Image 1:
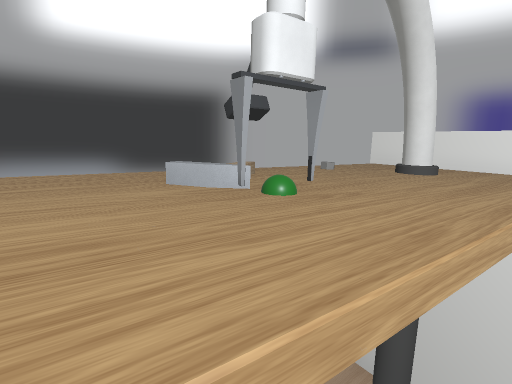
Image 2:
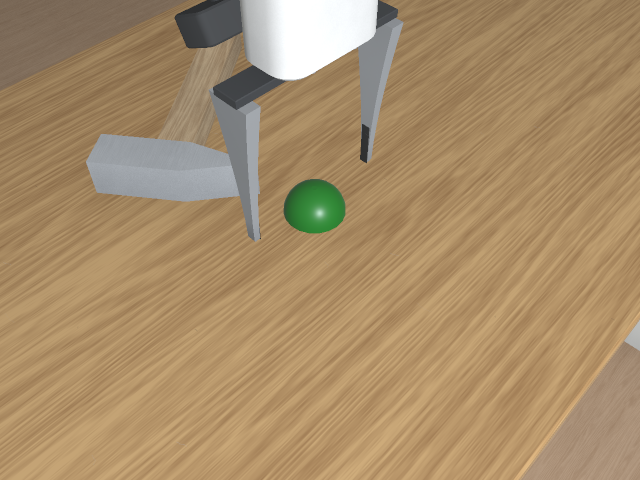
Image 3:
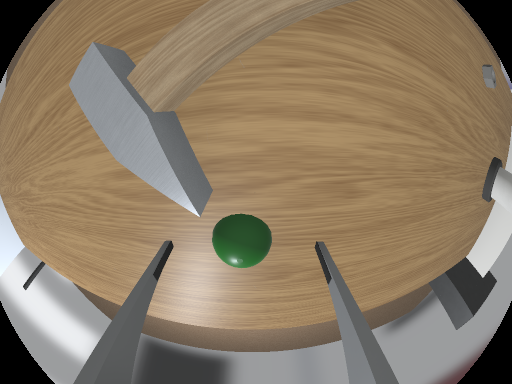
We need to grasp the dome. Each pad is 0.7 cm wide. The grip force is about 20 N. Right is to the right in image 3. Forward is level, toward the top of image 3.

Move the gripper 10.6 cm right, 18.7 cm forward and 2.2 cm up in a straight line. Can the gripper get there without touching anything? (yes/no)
no
